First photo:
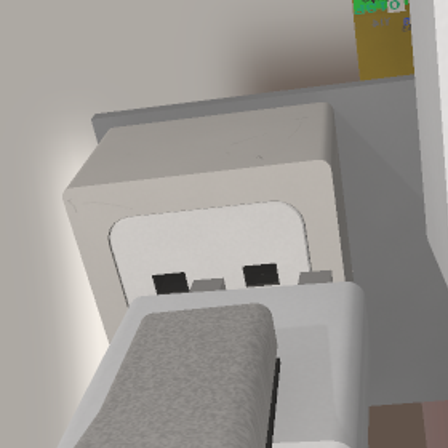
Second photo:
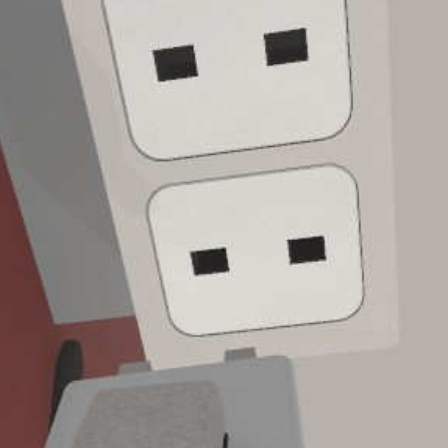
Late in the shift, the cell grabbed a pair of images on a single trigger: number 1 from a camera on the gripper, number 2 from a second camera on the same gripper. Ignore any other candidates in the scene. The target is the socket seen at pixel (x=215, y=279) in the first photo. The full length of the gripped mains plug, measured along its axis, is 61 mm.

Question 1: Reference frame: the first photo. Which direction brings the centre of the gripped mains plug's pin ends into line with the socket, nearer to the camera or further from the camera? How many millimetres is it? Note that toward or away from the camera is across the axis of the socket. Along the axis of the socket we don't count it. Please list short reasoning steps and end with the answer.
The first photo: tip at (263, 282), socket at (215, 279)
The second photo: tip at (188, 362), socket at (258, 256)
Let g be the gap along the axis, d the offset away from the first photo's camera, and s the offset to the right in the first photo
s ≈ 10.3 mm
In the first photo it looks -2.1 mm out along the axis: 0.52 g + 0.86 d - 0.04 s = -2.1
In the second photo it looks 22.4 mm out along the axis: 0.38 g - 0.91 d - 0.18 s = 22.4
Solving: g = 24.2 mm, d = -16.6 mm
=> further, 16.6 mm
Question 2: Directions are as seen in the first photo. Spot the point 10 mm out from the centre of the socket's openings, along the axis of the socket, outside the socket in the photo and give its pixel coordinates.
(209, 301)
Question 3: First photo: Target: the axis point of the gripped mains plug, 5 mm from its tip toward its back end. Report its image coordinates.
(260, 295)
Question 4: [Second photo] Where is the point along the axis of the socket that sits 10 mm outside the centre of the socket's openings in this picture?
(257, 273)
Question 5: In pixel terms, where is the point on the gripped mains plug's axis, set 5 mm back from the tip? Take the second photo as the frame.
(187, 374)
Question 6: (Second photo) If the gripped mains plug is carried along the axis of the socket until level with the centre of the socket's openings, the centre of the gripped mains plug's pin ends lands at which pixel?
(198, 310)
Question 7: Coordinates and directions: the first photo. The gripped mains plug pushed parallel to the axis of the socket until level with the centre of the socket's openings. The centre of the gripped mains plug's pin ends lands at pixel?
(272, 228)
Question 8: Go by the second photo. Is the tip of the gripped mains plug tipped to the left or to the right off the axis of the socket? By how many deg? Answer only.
left, 3°
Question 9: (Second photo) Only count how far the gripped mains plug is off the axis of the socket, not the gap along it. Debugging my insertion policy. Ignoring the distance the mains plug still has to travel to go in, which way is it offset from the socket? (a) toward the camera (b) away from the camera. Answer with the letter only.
b
